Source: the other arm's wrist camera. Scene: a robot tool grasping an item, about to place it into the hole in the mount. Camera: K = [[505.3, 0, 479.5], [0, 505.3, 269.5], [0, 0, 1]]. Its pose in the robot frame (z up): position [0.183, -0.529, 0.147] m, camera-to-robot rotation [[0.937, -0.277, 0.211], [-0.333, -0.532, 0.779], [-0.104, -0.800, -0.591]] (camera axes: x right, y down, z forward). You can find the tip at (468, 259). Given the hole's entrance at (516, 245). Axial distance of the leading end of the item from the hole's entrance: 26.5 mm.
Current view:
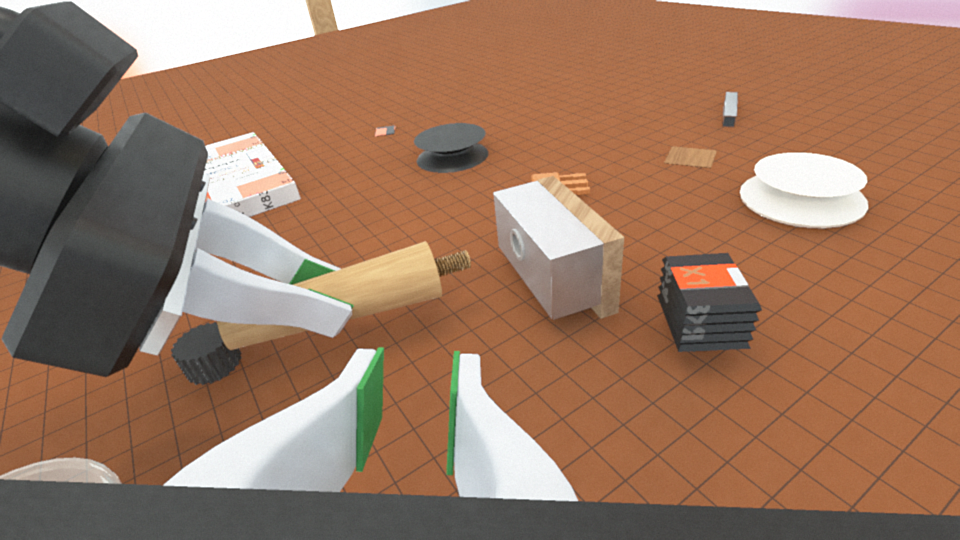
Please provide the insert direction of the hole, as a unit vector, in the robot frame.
[1.00, 0.00, 0.00]
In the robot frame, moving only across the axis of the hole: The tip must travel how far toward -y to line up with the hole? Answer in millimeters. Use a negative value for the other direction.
0.0
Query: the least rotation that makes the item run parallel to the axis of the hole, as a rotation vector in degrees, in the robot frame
[0, 0, 0]
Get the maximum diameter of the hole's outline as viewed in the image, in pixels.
22
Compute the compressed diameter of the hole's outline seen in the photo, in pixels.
6
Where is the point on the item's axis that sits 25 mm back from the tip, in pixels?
(421, 272)
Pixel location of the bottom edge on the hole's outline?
(519, 255)
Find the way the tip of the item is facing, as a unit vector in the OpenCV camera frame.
[0.94, -0.28, 0.21]
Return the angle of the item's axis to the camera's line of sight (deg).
79
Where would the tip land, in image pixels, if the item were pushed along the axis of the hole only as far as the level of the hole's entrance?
(516, 245)
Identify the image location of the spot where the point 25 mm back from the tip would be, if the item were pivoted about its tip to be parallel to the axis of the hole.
(421, 272)
